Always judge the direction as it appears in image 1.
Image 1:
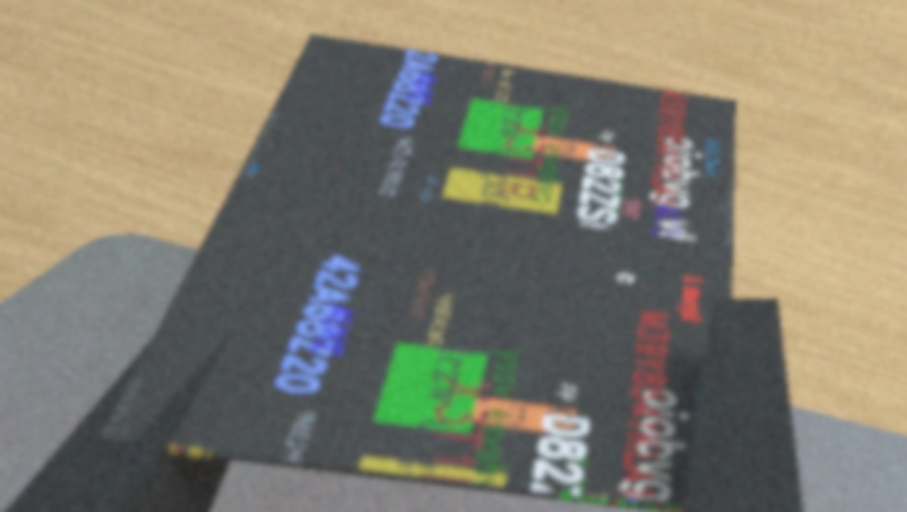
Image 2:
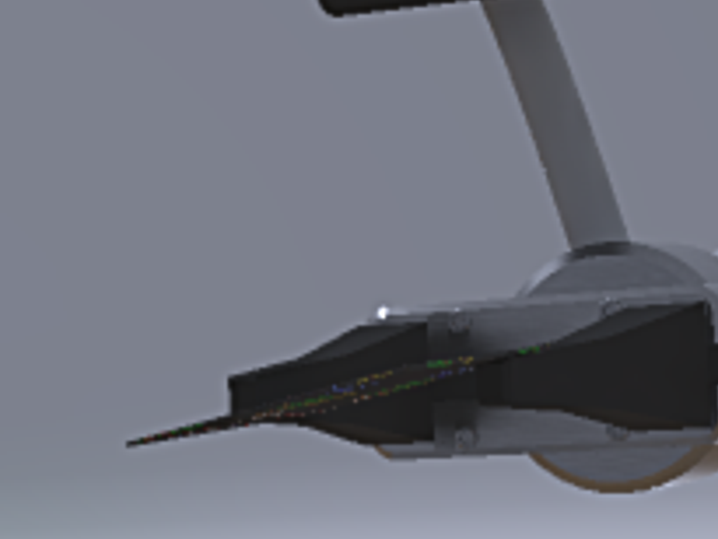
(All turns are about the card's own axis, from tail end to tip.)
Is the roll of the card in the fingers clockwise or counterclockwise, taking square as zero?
clockwise
